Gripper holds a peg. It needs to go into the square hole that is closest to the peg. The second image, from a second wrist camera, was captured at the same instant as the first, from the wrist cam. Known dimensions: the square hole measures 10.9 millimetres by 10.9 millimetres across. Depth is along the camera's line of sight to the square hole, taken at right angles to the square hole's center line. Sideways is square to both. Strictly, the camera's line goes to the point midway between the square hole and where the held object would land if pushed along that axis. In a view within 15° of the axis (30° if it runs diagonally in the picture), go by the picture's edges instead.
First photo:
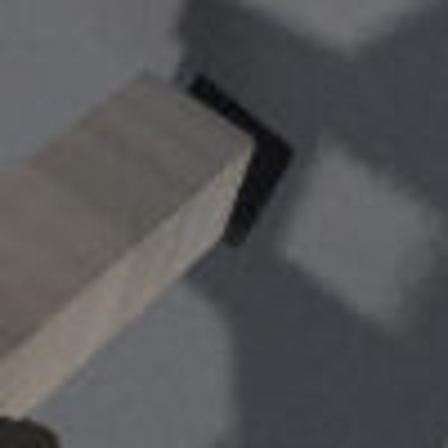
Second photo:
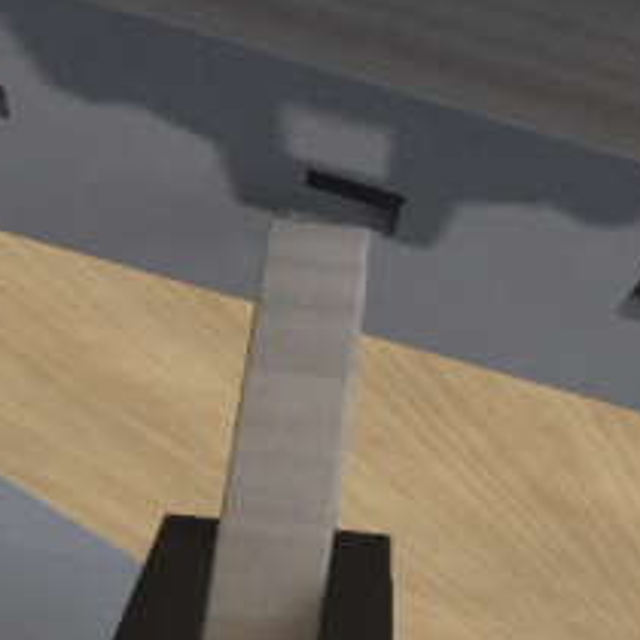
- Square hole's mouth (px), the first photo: (213, 158)
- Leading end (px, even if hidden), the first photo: (187, 150)
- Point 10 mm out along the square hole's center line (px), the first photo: (150, 204)
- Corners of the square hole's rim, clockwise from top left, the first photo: (190, 64), (297, 150), (237, 253), (133, 166)
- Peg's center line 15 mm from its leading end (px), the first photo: (74, 243)
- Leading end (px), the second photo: (320, 237)
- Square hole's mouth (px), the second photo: (350, 203)
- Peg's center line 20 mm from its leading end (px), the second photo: (294, 422)
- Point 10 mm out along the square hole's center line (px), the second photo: (324, 287)
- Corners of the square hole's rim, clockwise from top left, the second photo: (305, 167), (406, 196), (392, 236), (296, 208)
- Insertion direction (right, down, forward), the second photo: [0.22, -0.83, 0.51]
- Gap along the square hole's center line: 4 mm
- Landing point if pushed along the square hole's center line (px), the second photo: (331, 201)
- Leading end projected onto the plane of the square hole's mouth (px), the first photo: (213, 131)
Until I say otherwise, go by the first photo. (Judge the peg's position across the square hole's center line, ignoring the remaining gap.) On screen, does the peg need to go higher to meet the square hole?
No
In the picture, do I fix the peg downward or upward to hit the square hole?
Fix it downward in the picture.
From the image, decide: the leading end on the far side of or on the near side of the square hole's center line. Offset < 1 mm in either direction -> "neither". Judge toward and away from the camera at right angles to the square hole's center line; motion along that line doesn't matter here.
Near side
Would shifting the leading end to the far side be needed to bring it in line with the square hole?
Yes
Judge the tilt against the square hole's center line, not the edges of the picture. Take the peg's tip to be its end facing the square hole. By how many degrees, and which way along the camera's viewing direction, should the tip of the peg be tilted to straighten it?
8° away from the camera
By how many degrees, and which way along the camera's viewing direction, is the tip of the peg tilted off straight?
8° toward the camera
